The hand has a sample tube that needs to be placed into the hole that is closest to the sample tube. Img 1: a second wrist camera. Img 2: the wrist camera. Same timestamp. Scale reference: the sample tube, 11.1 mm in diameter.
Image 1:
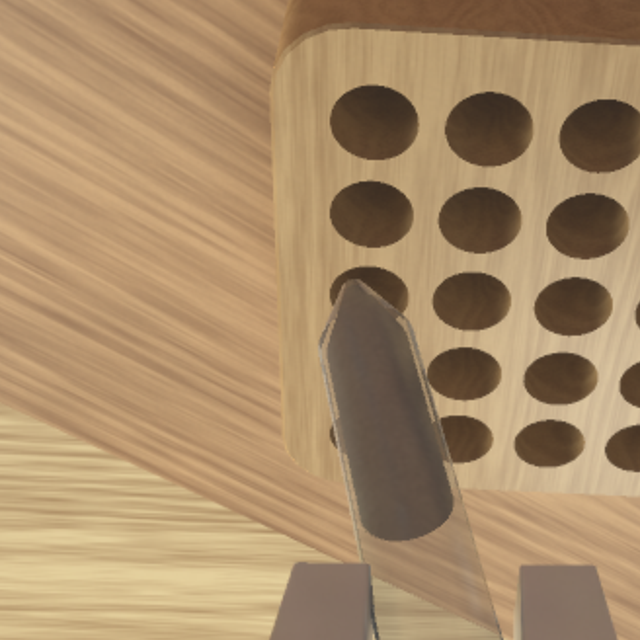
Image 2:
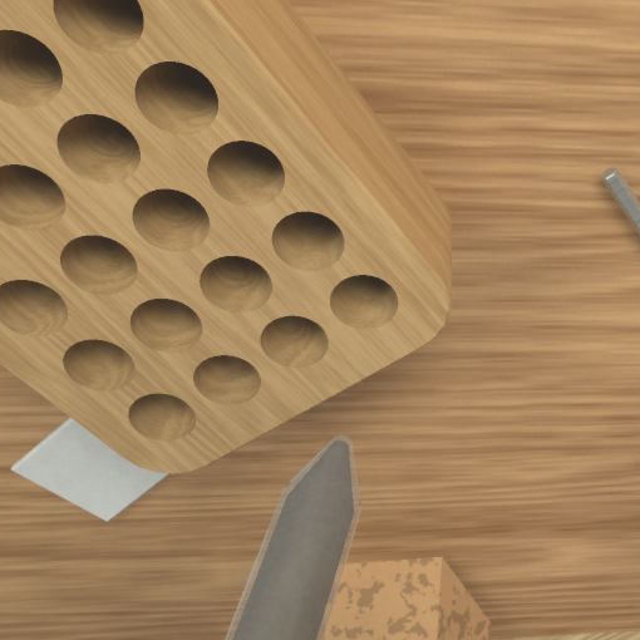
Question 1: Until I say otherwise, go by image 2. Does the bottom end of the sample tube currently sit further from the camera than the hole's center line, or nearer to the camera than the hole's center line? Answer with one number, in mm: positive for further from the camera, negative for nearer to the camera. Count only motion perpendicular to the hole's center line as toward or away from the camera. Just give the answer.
-0.7
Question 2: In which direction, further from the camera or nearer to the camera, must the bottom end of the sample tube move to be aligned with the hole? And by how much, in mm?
Further, 0.7 mm
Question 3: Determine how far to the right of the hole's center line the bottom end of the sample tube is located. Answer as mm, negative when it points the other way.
0.3
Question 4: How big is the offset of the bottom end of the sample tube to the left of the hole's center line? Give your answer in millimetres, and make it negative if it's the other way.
-0.3
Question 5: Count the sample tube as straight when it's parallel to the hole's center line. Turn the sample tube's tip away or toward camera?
away
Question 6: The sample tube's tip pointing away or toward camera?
toward
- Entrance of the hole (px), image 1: (374, 123)
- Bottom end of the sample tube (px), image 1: (353, 288)
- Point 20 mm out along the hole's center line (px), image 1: (366, 208)
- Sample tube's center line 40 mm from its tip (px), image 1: (417, 551)
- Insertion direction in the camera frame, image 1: [0.00, -0.65, 0.76]
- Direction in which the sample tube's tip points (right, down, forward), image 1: [-0.22, -0.63, 0.74]
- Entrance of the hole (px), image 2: (364, 302)
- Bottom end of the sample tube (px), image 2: (342, 440)
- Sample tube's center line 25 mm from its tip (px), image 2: (284, 611)
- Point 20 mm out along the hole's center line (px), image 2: (352, 374)
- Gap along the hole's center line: 35.4 mm
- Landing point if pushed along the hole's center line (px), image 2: (366, 299)
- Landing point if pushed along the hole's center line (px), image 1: (369, 125)
